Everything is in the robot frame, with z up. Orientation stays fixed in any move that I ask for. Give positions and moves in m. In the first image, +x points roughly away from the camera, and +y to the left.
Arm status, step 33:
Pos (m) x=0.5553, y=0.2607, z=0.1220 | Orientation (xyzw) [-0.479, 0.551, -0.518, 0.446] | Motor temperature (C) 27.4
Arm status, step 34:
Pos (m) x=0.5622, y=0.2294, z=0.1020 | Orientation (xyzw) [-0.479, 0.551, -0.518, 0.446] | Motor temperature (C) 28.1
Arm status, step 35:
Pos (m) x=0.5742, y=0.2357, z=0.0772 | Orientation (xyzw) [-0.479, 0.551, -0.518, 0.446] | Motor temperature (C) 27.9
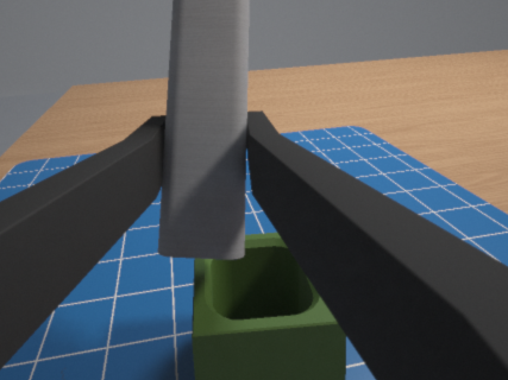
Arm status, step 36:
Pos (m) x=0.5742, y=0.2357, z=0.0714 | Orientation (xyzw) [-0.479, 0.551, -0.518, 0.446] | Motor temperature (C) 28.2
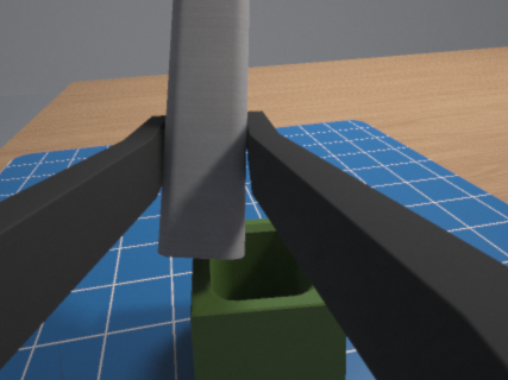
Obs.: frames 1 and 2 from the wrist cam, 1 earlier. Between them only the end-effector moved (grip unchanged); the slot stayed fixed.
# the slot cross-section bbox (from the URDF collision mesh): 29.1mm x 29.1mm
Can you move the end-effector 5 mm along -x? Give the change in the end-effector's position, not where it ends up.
x=-0.0050, y=0.0000, z=0.0000
